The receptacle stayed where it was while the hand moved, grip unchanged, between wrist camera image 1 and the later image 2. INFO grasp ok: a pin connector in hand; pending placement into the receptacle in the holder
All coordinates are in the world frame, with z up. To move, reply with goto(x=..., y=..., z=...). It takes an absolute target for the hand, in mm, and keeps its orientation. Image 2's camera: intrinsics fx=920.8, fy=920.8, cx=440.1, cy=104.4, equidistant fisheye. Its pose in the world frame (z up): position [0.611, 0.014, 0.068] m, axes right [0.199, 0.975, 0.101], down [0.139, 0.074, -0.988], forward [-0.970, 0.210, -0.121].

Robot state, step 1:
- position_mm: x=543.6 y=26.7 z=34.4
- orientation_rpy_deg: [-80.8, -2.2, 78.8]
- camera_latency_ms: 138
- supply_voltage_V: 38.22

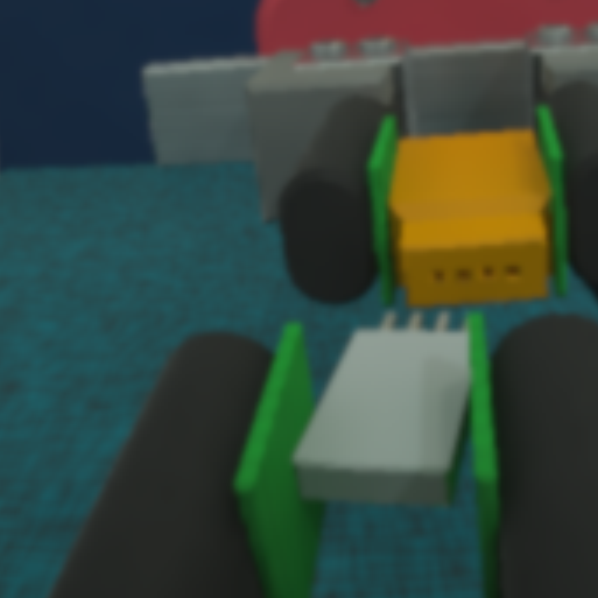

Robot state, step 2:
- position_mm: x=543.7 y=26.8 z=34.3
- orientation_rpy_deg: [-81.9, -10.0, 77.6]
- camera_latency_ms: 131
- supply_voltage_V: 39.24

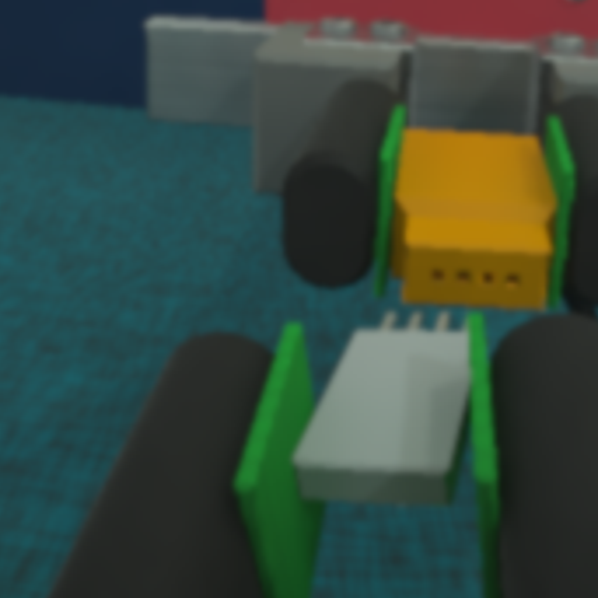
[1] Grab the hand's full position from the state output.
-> x=543.7 y=26.8 z=34.3
